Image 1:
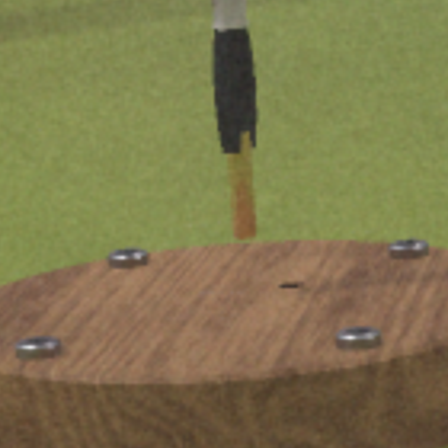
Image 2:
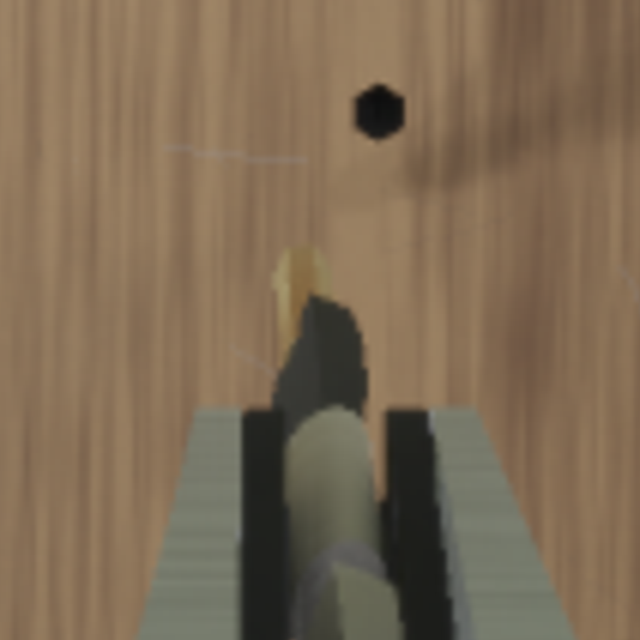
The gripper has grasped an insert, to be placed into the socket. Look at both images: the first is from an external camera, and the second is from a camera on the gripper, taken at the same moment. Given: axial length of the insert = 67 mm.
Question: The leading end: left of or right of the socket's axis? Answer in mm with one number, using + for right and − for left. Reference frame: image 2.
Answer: -6

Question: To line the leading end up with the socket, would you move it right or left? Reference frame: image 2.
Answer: Right
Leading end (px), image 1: (245, 237)
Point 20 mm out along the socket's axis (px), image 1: (280, 160)
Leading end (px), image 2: (302, 269)
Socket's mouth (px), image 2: (378, 112)
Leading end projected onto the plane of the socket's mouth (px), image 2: (300, 220)
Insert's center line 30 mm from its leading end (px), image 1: (231, 41)
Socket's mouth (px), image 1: (291, 285)
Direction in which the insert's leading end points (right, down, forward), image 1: [0.02, 0.94, 0.35]

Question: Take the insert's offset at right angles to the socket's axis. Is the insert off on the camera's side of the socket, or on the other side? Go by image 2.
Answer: the other side
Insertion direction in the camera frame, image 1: [0.04, 0.93, 0.36]
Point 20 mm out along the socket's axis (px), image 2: (392, 207)

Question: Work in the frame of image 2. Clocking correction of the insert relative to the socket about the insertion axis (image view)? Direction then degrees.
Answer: CCW 20.3 deg
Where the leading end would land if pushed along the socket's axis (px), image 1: (250, 297)
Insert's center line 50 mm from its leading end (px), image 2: (340, 625)
